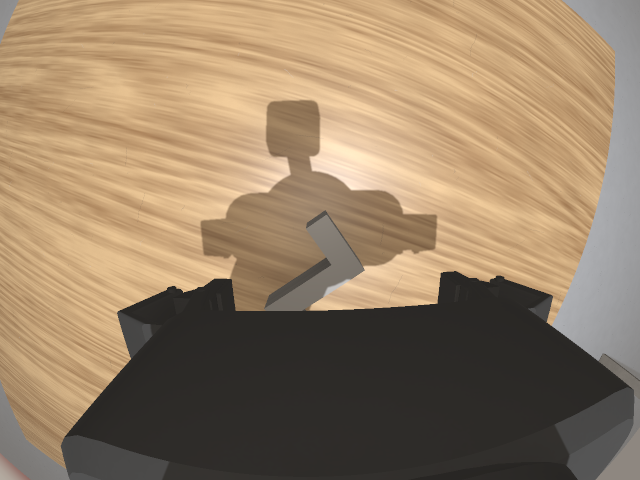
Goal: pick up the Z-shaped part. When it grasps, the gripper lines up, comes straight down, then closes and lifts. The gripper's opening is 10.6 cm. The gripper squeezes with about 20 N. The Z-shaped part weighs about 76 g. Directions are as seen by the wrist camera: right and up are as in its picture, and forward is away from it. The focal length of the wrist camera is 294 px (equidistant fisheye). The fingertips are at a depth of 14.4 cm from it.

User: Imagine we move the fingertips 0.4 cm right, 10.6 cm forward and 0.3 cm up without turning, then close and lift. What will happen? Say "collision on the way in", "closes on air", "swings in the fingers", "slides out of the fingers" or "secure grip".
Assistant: secure grip

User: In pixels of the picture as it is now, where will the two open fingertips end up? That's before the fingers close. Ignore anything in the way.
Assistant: (274, 273) and (396, 269)

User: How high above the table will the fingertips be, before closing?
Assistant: 0.8 cm

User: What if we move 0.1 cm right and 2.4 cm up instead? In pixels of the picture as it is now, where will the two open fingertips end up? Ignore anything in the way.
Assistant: (234, 254) and (440, 248)

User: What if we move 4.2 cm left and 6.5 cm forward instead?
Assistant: (205, 281) and (348, 279)
